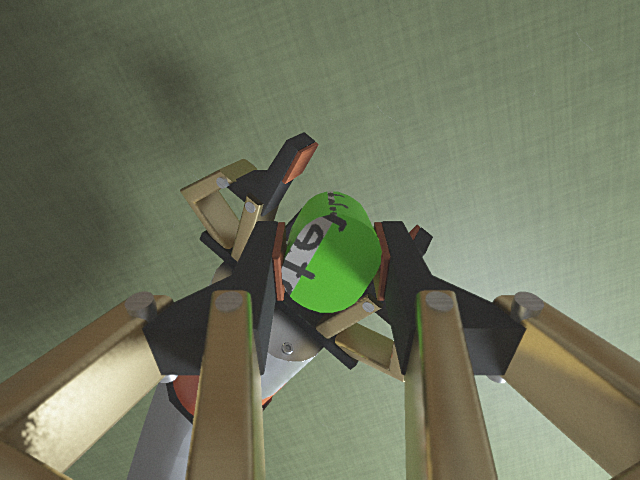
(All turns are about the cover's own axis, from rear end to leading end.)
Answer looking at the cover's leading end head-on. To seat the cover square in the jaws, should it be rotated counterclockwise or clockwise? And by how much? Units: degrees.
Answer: Clockwise, 29°
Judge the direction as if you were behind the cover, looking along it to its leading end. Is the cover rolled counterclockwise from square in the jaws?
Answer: No
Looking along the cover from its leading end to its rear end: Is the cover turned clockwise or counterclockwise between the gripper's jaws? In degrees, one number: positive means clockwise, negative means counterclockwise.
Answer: -29
